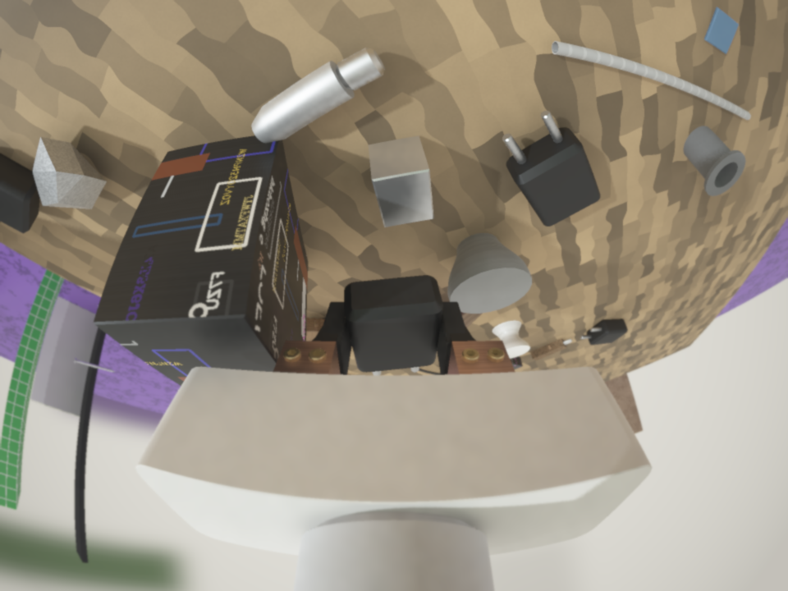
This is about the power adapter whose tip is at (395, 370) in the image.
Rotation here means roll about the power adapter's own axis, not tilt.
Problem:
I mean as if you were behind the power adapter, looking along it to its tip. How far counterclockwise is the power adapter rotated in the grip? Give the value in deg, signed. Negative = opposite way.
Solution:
+6
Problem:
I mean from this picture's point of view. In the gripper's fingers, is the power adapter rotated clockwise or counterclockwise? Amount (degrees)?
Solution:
6 degrees counterclockwise
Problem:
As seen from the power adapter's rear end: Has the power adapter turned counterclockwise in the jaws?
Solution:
yes
